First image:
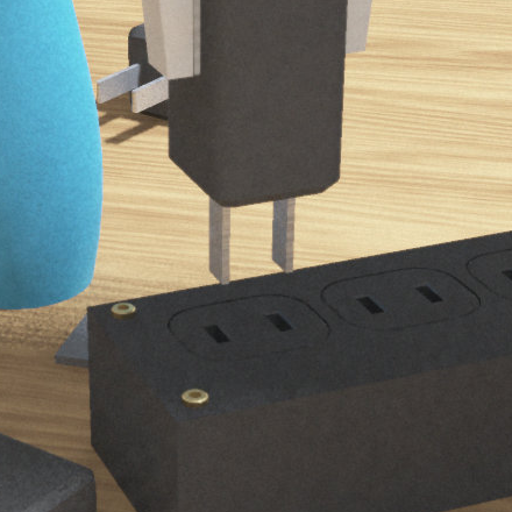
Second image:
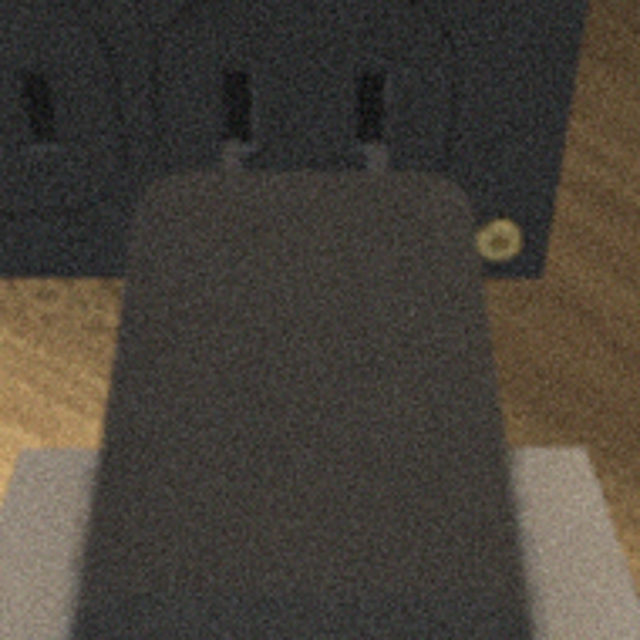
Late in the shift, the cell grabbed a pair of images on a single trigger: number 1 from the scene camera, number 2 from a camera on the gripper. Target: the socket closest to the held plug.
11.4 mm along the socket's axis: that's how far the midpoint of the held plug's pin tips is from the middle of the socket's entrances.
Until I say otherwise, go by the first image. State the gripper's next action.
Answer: It's lined up and straight, so push it straight in.
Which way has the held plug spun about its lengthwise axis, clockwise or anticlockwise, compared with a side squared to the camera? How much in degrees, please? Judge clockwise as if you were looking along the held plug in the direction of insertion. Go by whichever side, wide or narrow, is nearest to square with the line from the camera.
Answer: Anticlockwise, 24°
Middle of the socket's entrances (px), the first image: (248, 326)
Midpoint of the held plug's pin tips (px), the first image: (250, 273)
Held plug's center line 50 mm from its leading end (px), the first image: (255, 10)
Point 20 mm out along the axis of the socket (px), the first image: (250, 229)
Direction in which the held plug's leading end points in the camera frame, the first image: [0.02, 0.88, 0.47]
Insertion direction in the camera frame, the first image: [0.02, 0.88, 0.47]
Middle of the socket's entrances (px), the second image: (304, 112)
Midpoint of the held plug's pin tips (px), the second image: (304, 172)
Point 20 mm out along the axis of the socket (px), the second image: (304, 232)
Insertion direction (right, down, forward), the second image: [0.00, -0.75, 0.66]
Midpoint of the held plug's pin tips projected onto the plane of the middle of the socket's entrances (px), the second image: (304, 107)
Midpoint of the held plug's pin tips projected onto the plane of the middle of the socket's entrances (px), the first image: (249, 327)
